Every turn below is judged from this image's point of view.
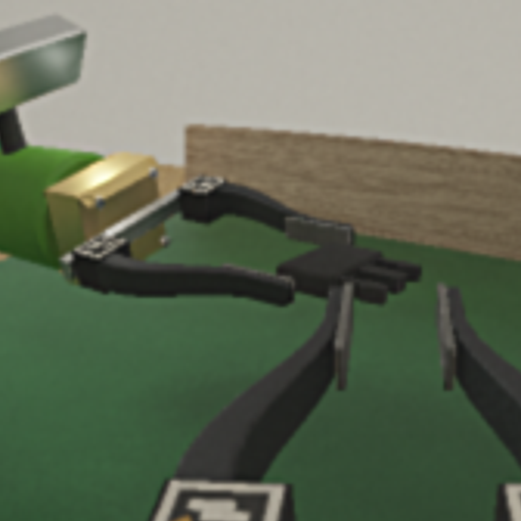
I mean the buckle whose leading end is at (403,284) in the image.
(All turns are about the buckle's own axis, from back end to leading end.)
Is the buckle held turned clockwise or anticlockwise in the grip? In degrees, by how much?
Clockwise, 13 deg
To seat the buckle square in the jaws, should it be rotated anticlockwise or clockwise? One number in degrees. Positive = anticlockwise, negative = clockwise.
13
